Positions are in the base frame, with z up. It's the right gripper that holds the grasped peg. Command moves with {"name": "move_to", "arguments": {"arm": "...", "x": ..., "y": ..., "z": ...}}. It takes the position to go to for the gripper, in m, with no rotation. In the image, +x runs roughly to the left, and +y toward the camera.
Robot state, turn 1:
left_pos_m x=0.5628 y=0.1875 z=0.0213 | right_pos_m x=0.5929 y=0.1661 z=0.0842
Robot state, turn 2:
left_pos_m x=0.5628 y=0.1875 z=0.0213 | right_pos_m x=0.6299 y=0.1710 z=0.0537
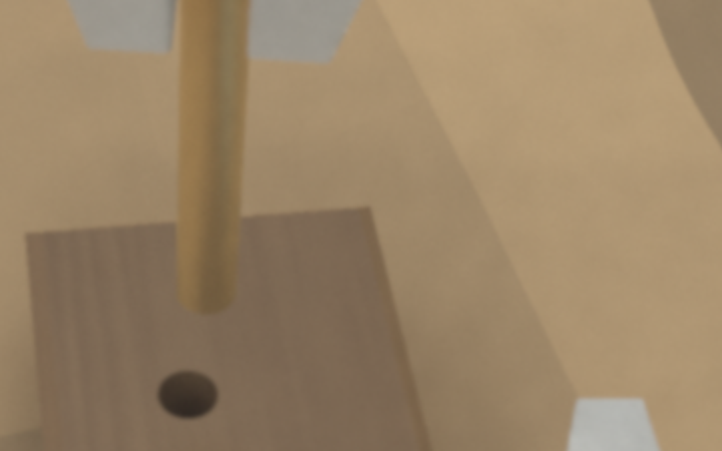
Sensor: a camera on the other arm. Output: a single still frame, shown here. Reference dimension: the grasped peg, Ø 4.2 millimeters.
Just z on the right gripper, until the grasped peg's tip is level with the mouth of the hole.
{"name": "move_to", "arguments": {"arm": "right", "x": 0.6299, "y": 0.1710, "z": 0.0418}}
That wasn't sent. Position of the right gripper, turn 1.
x=0.5929 y=0.1661 z=0.0842
